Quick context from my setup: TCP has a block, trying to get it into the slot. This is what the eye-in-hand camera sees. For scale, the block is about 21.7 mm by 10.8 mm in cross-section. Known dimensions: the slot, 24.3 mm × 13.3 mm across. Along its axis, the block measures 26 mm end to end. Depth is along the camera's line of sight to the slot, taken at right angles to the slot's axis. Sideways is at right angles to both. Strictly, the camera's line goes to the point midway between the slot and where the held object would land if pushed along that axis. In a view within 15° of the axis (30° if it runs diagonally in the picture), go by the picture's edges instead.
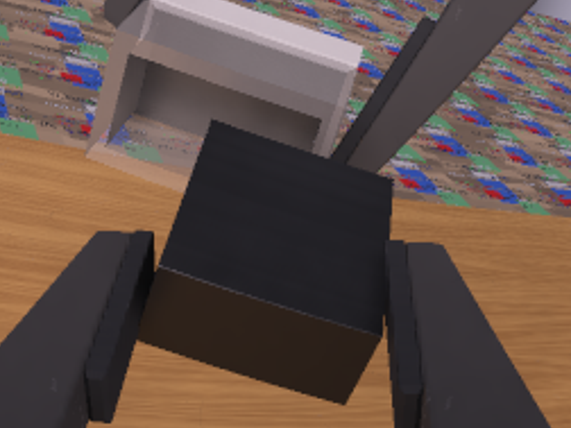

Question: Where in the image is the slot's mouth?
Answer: x=210, y=134

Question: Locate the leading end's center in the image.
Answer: x=288, y=185

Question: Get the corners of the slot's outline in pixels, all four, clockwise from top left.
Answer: x=129, y=53, x=322, y=119, x=290, y=212, x=105, y=147

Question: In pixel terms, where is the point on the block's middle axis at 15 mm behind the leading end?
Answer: x=270, y=267

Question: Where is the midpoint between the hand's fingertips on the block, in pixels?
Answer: x=268, y=258

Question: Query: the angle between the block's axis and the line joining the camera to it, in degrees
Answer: 36

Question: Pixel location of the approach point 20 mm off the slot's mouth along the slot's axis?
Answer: x=166, y=210

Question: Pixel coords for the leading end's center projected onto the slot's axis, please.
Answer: x=200, y=152

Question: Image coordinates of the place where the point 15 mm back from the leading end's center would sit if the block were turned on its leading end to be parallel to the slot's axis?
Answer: x=266, y=249

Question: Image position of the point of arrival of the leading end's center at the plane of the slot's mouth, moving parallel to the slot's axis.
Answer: x=295, y=166

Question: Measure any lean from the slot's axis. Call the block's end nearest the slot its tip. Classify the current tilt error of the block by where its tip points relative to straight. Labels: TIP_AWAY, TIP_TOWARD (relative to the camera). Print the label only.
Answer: TIP_TOWARD

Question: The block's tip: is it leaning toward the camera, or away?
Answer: toward

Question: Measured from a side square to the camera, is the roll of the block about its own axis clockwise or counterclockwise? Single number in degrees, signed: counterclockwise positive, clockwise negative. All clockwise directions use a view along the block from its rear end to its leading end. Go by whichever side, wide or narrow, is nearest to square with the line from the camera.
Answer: -8

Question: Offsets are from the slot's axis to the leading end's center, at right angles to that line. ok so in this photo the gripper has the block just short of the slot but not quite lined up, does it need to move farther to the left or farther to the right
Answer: farther to the left

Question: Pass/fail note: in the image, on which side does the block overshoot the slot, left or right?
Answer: Right

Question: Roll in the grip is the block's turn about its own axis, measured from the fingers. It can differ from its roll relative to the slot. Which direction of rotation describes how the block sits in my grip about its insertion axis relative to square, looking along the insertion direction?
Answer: Clockwise

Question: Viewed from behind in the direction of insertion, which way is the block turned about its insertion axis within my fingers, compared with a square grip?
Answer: Clockwise

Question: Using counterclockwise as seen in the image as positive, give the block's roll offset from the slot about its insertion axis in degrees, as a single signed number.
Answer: -2

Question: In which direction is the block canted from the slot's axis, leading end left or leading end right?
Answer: Left

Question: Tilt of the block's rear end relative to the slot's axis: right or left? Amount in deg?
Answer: 5° right
